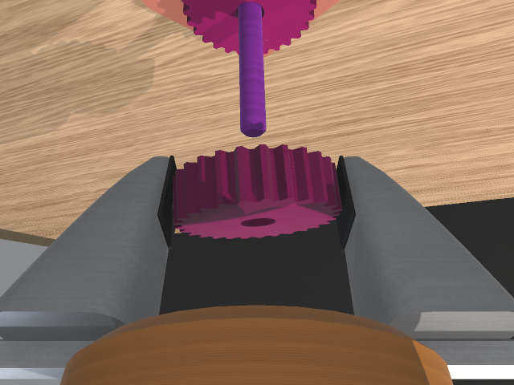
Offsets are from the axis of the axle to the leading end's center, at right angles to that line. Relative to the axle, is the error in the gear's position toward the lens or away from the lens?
Toward the lens
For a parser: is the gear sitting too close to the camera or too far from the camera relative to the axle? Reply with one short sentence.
It is too close to the camera.
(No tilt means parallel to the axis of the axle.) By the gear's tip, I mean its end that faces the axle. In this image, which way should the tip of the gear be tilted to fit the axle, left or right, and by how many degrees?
Right, 3 degrees
